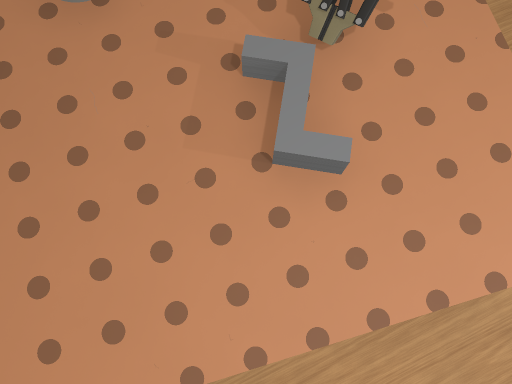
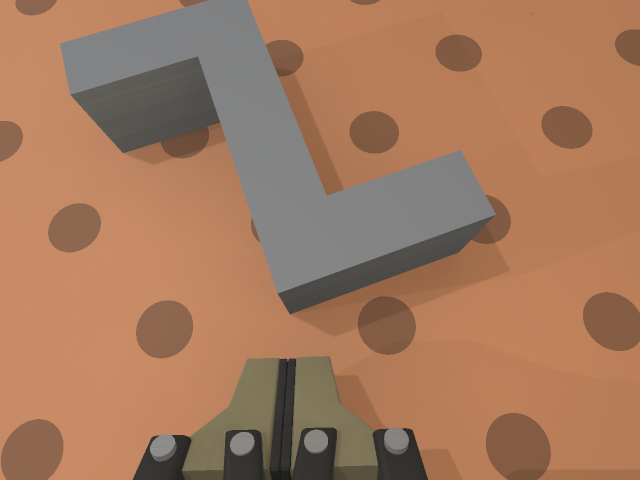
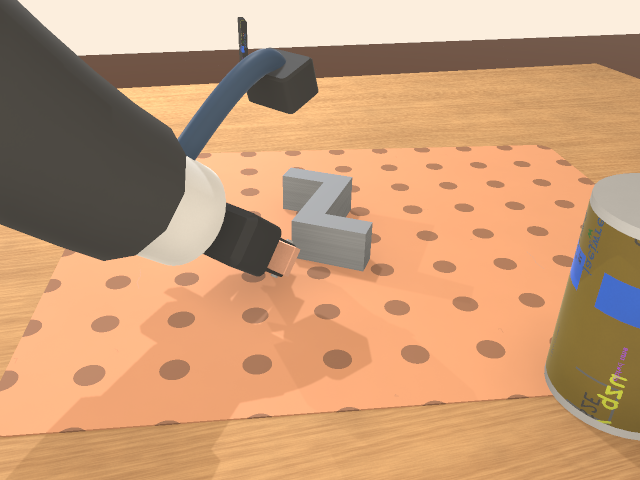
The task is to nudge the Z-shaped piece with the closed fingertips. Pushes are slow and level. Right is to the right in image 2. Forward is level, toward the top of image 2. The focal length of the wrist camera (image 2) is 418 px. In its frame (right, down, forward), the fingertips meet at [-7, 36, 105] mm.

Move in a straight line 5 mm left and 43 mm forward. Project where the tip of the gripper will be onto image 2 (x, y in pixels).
[278, 225]

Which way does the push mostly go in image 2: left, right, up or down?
up

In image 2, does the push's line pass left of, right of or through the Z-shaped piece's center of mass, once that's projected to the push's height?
Through it

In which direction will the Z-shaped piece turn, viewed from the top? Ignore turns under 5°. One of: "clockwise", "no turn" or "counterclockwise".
no turn

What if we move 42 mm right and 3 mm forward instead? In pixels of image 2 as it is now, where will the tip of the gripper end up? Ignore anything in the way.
[456, 370]

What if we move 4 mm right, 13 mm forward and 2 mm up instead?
[305, 330]

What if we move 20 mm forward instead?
[292, 303]

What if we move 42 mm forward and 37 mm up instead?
[279, 162]
